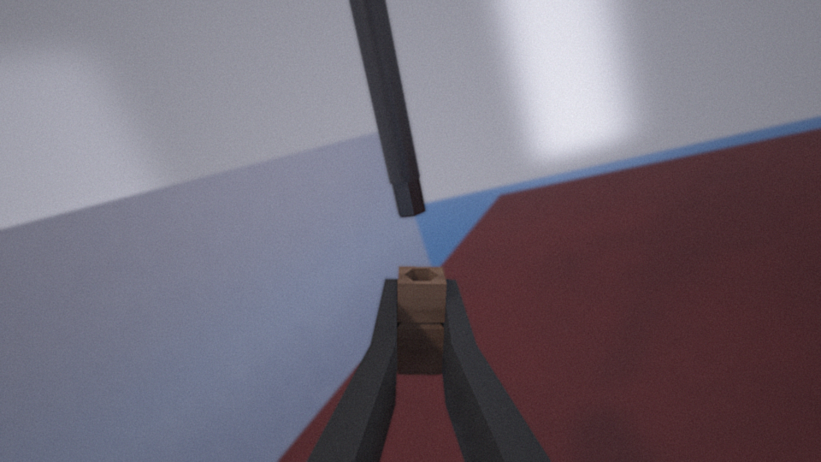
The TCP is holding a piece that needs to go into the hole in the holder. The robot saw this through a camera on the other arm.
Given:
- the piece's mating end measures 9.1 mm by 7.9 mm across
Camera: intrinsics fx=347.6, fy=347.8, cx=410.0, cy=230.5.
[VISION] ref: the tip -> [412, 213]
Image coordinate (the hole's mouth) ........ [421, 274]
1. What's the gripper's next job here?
Swing the piece's tail end 12.5° right, pivoting on its tip. Roll it 20.9° counterclockwise, as seen from its tail end. Move the piece 3.1 mm right and 7.2 mm closer to the camera. Then guide it straight in.
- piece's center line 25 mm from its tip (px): [393, 126]
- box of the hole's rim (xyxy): [405, 268, 437, 281]
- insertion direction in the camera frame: [-0.02, 0.95, 0.30]
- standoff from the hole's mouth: 16.0 mm
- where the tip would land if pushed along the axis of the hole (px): [411, 264]
